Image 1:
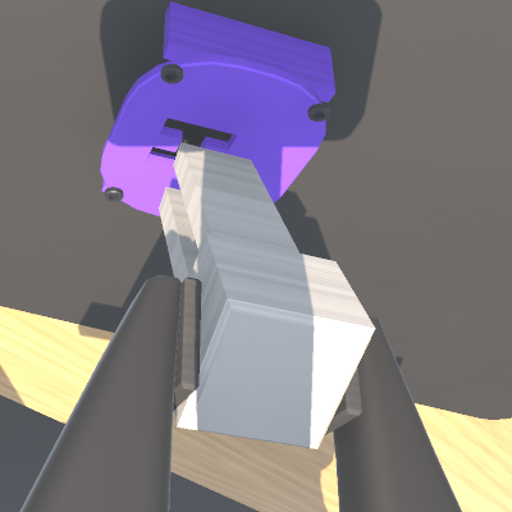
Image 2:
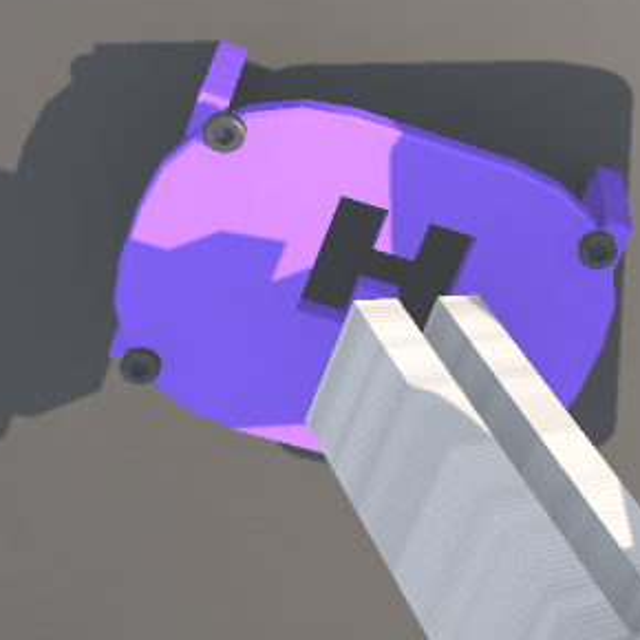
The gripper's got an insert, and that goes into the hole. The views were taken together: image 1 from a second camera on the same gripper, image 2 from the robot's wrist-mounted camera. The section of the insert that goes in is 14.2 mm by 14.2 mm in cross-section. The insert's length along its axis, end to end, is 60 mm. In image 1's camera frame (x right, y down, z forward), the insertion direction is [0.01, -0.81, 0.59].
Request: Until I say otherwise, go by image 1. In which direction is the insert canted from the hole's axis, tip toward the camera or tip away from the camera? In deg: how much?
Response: Away, 29°

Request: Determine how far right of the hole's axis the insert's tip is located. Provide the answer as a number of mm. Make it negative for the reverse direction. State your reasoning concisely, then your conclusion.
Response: Tip at [204, 184], hole at [190, 148]
Gap along the axis ≈ 9.8 mm
Pushed straight in, it lands at [205, 145]
Its miss has a component of 14.7 px right
Scale that way ≈ 4.99 px/mm
Offset = 14.7 / 4.99 = 2.9 mm
So: 2.9

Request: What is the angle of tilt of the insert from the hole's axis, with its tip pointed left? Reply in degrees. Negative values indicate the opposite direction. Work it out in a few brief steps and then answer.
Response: Tip at [204, 184]
50 mm back along its center line: [260, 337]
If it were straight, that would be at [202, 442]
The difference has a component of 51.2 px right
At about 6.85 px/mm, that's 51.2 / 6.85 = 7.5 mm
Its tail end leans asin(7.5 / 50) = 9° that way, so its tip points left
So: 9

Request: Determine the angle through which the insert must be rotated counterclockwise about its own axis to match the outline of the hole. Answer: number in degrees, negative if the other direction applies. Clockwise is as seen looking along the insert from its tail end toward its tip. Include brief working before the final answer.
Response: Across its tip, its midline runs from [169, 176] to [239, 192]
Matched to the hole, that would run from [169, 176] to [239, 192]
So it's rolled about 0°
So: 0

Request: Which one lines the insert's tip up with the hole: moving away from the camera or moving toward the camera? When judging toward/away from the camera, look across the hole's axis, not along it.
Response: Away

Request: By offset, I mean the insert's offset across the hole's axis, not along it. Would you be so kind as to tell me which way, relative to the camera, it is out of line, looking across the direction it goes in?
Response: Toward the camera
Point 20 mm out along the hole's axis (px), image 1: [188, 232]
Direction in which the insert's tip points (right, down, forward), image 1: [-0.14, -0.42, 0.90]
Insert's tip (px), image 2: [392, 356]
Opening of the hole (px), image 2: [385, 274]
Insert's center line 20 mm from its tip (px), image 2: [492, 507]
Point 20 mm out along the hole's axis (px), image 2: [373, 400]
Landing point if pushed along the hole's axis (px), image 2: [397, 298]
